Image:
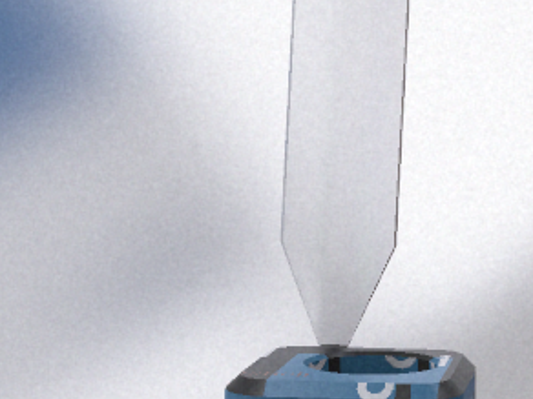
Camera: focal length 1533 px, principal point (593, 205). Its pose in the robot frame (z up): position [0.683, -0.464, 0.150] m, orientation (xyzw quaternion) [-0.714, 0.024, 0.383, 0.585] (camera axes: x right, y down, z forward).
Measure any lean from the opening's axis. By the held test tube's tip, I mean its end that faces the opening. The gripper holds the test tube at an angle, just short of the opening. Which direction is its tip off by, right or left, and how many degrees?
Left, 2 degrees
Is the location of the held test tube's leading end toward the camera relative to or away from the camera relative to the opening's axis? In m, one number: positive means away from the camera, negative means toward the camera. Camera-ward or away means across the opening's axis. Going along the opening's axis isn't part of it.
0.011
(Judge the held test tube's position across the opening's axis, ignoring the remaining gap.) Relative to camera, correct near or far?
Near
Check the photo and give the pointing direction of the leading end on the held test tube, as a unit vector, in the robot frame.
[-0.54, -0.31, -0.78]
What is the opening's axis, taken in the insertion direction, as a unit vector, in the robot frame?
[-0.54, -0.26, -0.80]
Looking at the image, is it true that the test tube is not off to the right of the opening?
Yes
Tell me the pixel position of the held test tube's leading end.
(333, 346)
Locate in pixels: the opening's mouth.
(373, 362)
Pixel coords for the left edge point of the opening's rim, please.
(307, 362)
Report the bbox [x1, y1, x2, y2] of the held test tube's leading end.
[318, 344, 347, 348]
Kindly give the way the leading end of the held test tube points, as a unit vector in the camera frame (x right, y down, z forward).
[-0.06, 1.00, 0.03]
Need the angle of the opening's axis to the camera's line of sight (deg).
80
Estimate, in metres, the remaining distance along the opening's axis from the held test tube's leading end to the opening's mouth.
0.000 m
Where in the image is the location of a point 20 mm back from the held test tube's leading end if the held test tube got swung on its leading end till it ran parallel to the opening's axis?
(335, 209)
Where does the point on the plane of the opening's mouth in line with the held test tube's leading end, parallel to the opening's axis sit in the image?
(333, 348)
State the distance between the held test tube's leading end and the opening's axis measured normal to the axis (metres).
0.013
